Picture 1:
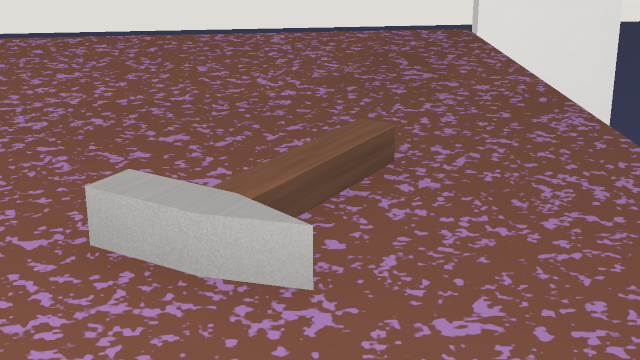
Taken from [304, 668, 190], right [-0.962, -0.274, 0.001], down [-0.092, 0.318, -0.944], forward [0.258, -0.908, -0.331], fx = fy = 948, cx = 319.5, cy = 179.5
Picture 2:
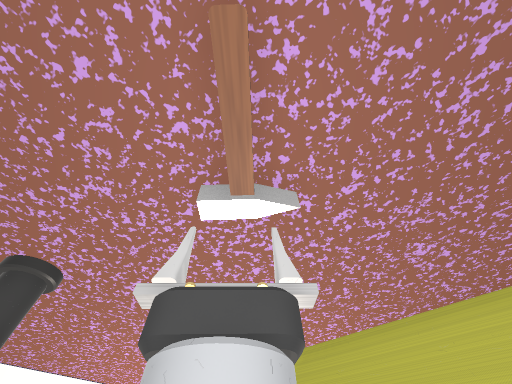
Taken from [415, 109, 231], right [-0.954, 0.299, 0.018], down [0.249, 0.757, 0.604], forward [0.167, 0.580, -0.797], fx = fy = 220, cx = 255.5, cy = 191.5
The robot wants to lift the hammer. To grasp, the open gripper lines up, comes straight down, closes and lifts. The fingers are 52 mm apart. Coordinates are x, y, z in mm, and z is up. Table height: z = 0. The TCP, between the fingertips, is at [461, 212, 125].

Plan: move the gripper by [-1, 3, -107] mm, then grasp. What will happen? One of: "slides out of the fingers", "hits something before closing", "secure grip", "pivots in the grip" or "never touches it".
pivots in the grip

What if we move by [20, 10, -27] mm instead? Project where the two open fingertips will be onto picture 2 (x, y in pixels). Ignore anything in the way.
[185, 217] and [248, 218]

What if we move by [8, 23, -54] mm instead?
[211, 204] and [265, 205]

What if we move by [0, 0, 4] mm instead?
[194, 232] and [271, 233]
